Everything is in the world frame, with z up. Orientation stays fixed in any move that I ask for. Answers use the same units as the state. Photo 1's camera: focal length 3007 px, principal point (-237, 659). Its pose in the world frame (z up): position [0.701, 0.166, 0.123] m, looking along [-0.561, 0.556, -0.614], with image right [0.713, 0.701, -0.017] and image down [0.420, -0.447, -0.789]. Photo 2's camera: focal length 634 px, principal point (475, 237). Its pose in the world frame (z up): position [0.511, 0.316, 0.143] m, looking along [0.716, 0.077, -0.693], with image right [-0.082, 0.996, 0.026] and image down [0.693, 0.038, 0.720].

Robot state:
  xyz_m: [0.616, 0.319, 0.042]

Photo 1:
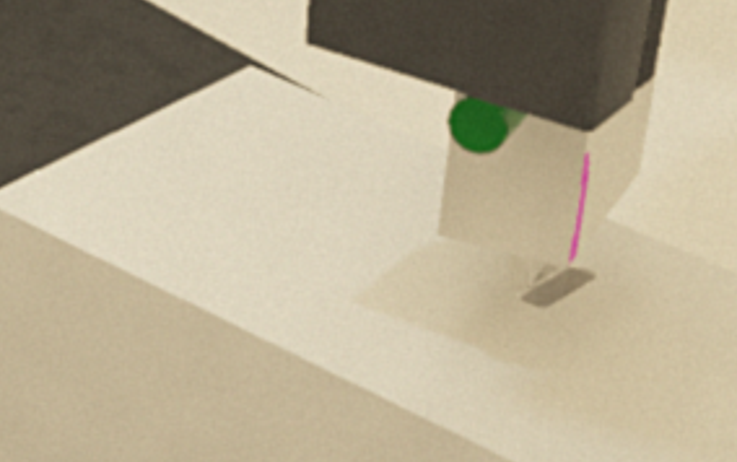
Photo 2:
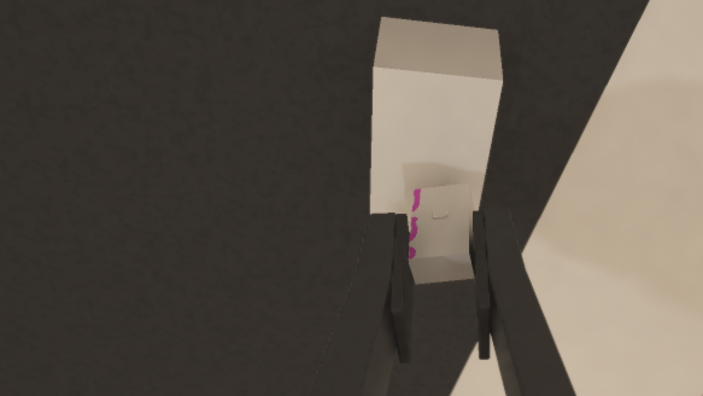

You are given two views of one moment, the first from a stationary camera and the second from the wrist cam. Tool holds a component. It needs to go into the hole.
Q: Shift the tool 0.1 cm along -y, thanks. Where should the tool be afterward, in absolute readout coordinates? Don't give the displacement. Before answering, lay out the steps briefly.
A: Now at [0.616, 0.319, 0.042]
Move by [0.000, -0.001, 0.000]
x: 0.616 + 0.000 = 0.616
y: 0.319 - 0.001 = 0.318
z: 0.042 + 0.000 = 0.042
So: [0.616, 0.318, 0.042]
